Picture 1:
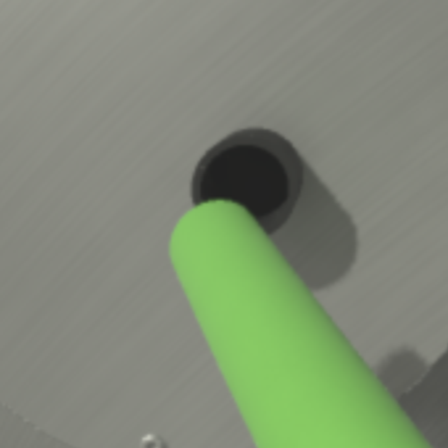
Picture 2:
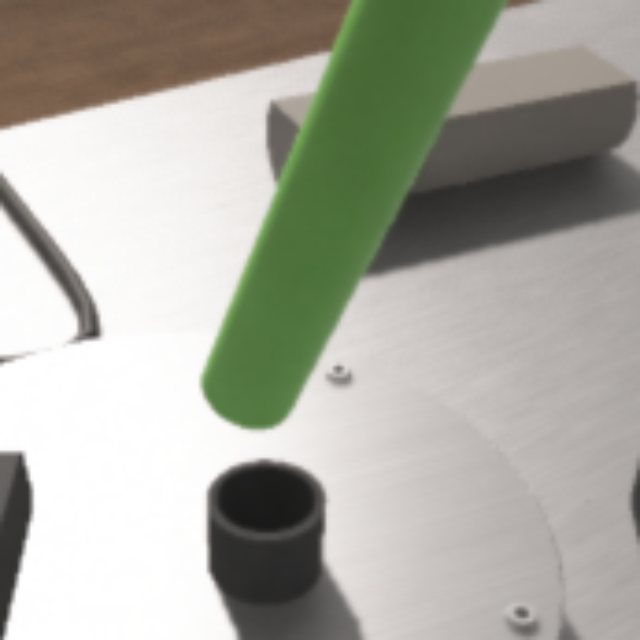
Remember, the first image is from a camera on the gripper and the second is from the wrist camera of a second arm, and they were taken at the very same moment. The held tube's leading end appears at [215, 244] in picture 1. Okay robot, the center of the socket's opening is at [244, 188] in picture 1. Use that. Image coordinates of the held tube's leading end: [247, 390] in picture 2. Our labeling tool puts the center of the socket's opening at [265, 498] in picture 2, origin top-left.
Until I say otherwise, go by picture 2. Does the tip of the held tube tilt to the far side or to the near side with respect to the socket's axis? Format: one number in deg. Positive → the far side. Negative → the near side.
14

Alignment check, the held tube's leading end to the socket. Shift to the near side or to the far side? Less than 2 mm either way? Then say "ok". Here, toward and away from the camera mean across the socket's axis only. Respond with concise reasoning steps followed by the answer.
Tip at [247, 390], socket at [265, 498]
Gap along the axis ≈ 26.3 mm
Pushed straight in, it lands at [247, 514]
Its miss has a component of 16.4 px to the near side
Scale that way ≈ 3.9 px/mm
Offset = 16.4 / 3.9 = 4.2 mm
Answer: Far side

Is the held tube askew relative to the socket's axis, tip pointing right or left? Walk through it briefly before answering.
Tip at [247, 390]
50 mm back along its center line: [360, 147]
If it were straight, that would be at [247, 75]
The difference has a component of 111.8 px right
At about 7.92 px/mm, that's 111.8 / 7.92 = 14.1 mm
Its rear end leans asin(14.1 / 50) = 16° that way, so its tip points left
Answer: Left

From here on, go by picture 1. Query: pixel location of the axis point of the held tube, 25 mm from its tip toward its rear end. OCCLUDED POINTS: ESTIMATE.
[250, 304]

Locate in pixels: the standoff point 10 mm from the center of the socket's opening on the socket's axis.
[237, 197]

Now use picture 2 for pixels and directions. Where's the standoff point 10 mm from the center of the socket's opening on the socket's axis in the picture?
[266, 453]

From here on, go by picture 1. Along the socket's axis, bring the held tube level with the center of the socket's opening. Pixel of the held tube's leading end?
[236, 214]

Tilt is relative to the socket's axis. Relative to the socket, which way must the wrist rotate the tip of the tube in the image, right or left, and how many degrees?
Right, 19 degrees

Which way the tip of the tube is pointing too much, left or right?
It points too much to the left.
